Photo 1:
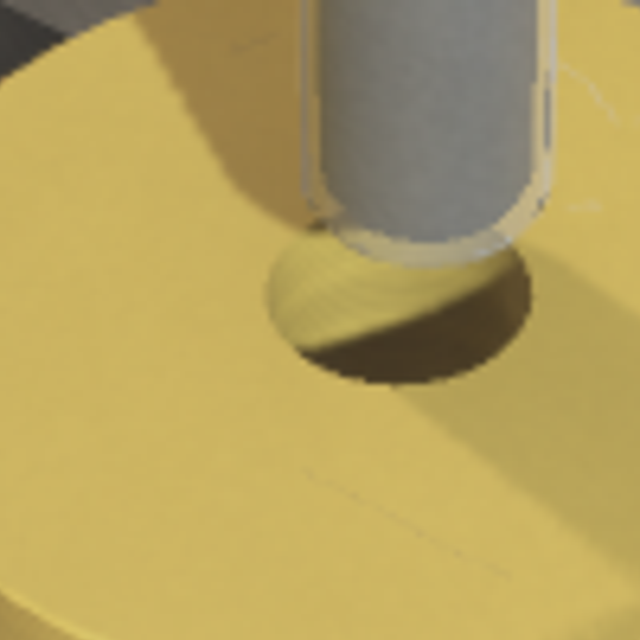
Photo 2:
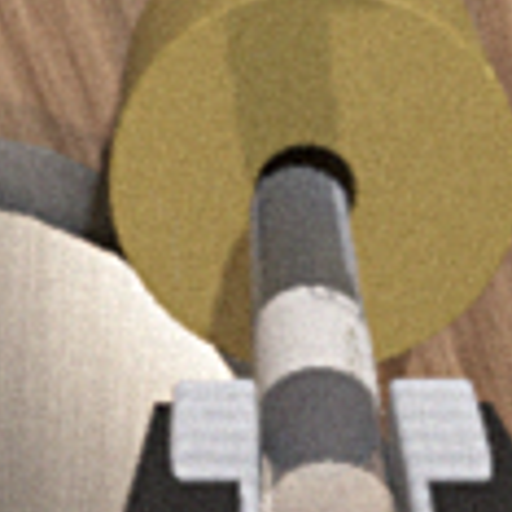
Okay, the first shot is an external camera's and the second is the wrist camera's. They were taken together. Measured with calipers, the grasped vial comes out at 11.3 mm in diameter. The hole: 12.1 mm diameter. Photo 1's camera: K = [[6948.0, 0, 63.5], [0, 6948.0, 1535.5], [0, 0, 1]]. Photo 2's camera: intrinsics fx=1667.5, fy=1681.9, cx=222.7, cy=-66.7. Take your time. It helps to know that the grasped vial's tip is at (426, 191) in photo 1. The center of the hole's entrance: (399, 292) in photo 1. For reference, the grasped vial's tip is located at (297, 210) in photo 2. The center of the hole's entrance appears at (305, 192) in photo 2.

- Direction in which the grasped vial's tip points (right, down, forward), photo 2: [0.00, -0.27, 0.96]
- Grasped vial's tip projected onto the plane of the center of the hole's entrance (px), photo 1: (425, 286)
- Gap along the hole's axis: 5.7 mm
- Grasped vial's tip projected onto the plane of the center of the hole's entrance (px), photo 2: (295, 189)
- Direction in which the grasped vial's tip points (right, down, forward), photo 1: [0.03, 0.61, 0.79]
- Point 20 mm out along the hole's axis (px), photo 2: (314, 273)
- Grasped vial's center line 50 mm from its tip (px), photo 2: (322, 469)

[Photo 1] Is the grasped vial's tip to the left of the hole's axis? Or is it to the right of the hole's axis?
Right
